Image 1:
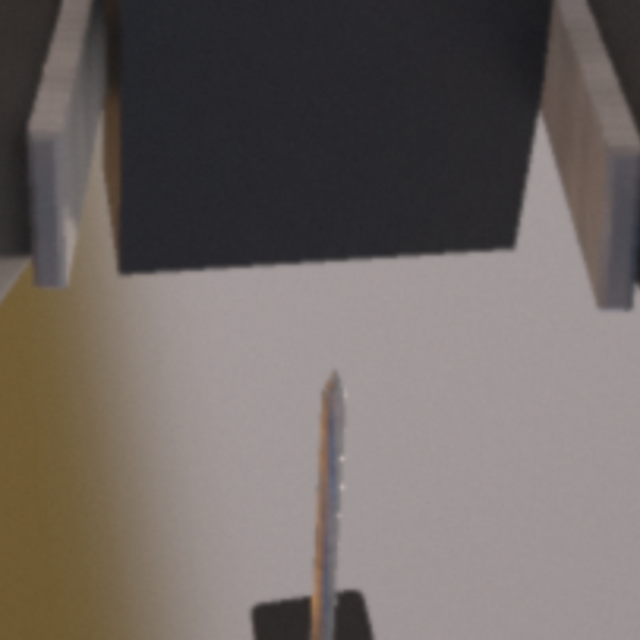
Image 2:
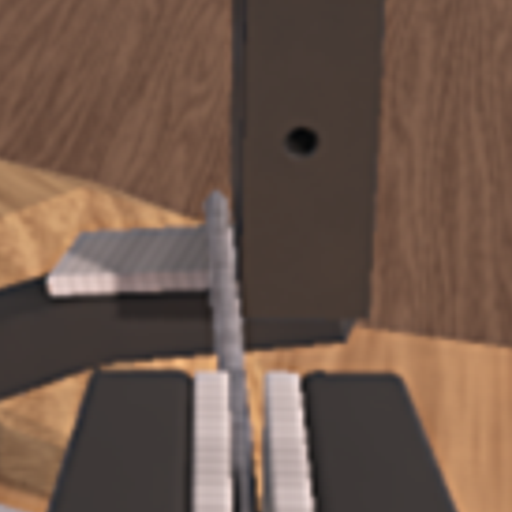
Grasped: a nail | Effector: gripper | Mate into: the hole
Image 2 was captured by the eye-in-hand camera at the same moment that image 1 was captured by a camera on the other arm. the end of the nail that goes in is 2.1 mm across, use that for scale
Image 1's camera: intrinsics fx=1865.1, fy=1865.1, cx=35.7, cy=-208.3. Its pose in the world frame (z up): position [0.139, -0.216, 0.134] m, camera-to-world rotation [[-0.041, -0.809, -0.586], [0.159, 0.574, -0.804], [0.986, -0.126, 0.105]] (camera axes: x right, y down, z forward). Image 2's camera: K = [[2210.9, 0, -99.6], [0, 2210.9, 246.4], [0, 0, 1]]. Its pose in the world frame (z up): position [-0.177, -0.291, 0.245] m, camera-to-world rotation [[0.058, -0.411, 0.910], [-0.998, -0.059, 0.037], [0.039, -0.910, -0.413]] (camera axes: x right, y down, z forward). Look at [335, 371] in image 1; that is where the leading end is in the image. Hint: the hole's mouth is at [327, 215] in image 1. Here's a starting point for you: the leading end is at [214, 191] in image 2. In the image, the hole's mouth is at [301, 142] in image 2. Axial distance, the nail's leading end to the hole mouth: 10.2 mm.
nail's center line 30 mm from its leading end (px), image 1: [324, 580]
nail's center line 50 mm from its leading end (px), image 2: [240, 465]
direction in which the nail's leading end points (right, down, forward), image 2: [0.09, -0.40, 0.91]
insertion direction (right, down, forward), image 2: [0.11, -0.44, 0.89]
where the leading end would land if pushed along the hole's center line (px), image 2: [213, 145]
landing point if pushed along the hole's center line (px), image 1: [344, 287]

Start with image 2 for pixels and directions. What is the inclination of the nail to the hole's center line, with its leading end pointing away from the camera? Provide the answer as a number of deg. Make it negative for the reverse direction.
2

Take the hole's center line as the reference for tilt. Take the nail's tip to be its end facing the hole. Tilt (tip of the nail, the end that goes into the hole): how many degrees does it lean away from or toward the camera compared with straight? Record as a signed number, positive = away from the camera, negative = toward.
2°

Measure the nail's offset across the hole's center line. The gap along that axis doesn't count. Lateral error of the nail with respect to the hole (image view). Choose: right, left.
Left

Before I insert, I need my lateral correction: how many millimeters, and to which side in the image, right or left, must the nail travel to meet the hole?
8 mm, right

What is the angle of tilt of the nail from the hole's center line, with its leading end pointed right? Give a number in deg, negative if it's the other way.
-1
